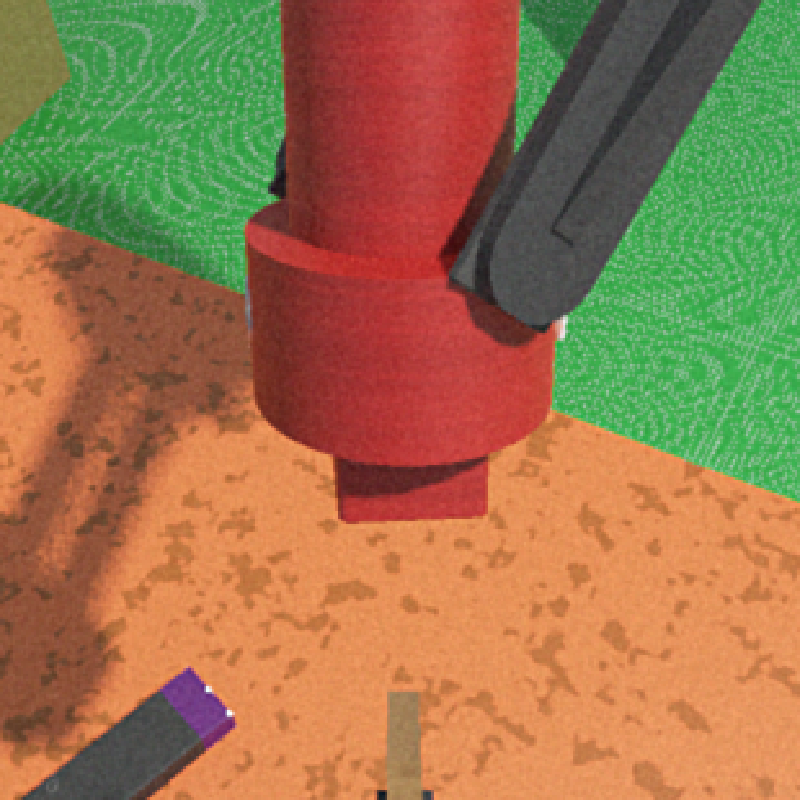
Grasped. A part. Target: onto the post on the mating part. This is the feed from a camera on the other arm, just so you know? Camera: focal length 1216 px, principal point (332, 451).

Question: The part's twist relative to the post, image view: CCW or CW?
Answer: CCW
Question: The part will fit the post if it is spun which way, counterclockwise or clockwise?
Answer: clockwise
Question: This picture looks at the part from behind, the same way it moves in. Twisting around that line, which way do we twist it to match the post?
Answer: Clockwise.
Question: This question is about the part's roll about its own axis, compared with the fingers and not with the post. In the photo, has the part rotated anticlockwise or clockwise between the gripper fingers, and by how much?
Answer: It has rotated 23.1° clockwise between the fingers.
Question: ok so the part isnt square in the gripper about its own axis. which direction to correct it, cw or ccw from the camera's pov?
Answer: ccw
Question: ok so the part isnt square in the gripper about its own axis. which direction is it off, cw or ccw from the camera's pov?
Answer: cw
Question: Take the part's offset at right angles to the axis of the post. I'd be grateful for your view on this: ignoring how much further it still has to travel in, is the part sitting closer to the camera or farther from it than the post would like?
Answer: farther
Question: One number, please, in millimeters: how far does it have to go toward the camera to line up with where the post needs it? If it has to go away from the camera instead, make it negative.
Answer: +4.2 mm
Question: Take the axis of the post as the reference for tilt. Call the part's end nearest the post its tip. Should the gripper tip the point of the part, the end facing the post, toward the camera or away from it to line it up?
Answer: Toward the camera
